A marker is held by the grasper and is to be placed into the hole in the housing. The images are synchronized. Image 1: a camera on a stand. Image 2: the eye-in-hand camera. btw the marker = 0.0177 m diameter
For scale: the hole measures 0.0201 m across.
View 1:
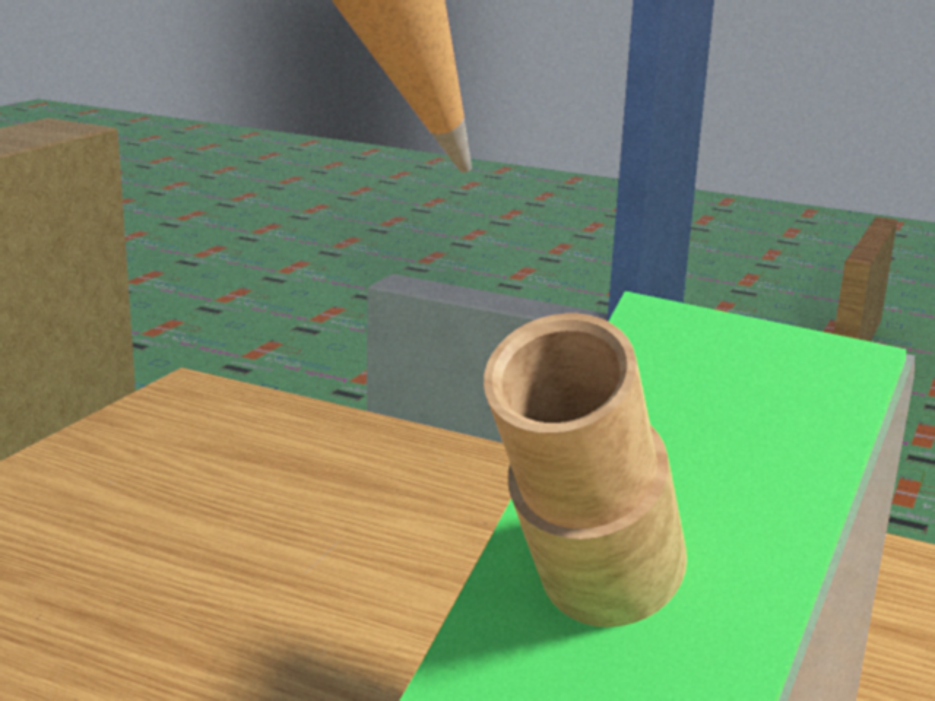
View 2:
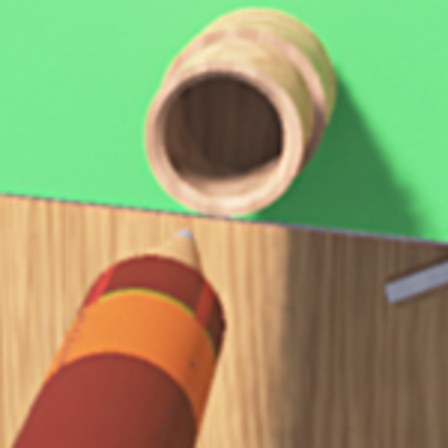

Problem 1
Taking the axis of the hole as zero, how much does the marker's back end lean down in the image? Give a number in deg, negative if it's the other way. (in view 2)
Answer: 5
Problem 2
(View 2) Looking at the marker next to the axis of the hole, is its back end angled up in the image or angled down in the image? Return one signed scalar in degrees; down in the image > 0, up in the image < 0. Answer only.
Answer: 5
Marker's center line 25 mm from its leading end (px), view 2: [164, 295]
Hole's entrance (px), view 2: [223, 139]
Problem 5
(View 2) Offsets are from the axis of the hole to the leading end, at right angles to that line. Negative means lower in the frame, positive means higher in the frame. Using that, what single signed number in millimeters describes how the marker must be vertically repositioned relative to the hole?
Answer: +5.8 mm
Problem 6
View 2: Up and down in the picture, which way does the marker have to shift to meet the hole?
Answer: Up
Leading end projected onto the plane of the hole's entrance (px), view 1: [526, 365]
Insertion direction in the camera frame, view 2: [0.02, -0.27, 0.96]
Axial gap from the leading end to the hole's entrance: 0.0437 m
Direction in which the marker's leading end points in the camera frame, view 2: [0.00, -0.35, 0.94]
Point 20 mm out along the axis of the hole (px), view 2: [207, 162]
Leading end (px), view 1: [465, 168]
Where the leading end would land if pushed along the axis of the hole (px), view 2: [223, 174]
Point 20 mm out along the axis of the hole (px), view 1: [535, 287]
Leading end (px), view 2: [186, 235]
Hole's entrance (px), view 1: [559, 370]
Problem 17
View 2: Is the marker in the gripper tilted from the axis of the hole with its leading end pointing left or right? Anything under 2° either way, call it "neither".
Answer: neither
